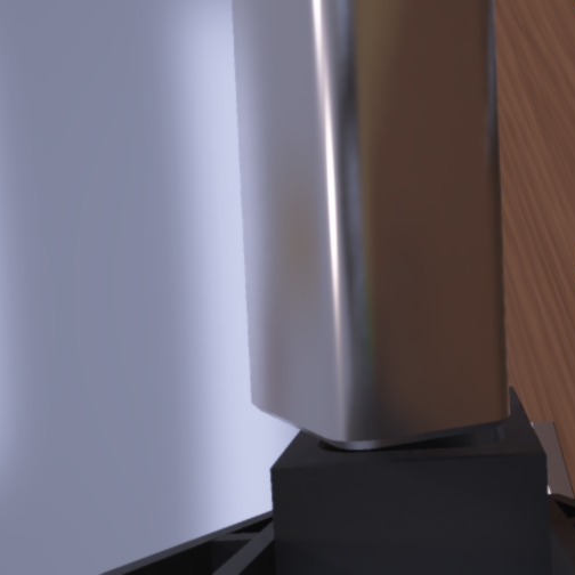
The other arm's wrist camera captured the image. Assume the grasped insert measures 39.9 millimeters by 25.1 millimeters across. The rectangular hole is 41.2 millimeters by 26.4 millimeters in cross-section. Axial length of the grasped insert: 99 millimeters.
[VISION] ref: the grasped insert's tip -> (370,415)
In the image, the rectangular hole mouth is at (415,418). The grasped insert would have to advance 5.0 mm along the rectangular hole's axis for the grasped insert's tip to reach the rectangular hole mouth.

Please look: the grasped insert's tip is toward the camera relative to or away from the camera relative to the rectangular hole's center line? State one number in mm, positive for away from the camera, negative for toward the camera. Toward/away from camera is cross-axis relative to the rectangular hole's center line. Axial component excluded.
-20.2
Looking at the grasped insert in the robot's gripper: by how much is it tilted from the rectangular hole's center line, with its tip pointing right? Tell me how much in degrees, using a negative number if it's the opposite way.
-0.5
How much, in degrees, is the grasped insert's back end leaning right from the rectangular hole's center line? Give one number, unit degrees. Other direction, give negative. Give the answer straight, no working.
0.5
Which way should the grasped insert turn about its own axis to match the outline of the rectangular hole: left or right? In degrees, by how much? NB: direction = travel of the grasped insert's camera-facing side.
29.8° left
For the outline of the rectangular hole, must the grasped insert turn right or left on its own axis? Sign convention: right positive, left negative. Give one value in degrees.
-29.8
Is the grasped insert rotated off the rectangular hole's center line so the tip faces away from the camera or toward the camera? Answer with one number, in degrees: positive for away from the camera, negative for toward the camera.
-0.9
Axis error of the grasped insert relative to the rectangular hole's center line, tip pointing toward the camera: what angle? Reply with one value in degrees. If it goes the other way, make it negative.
0.9
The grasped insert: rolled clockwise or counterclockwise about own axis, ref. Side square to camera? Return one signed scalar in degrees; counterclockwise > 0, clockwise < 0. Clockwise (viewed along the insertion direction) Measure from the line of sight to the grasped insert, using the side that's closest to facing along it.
24.1
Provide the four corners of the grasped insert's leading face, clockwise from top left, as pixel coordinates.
(253,407), (386,390), (512,425), (348,452)
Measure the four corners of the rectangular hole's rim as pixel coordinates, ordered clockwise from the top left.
(350,398), (487,392), (502,444), (317,453)
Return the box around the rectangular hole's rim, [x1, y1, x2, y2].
[317, 392, 502, 453]
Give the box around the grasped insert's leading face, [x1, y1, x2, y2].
[253, 390, 512, 452]
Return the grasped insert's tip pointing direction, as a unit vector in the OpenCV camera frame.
[0.04, 1.00, 0.03]
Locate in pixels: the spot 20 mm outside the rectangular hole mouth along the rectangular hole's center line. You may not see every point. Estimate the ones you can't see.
(409,298)
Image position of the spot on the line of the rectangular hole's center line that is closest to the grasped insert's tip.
(413,388)
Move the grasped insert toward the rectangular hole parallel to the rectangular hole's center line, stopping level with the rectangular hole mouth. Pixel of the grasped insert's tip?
(372,450)
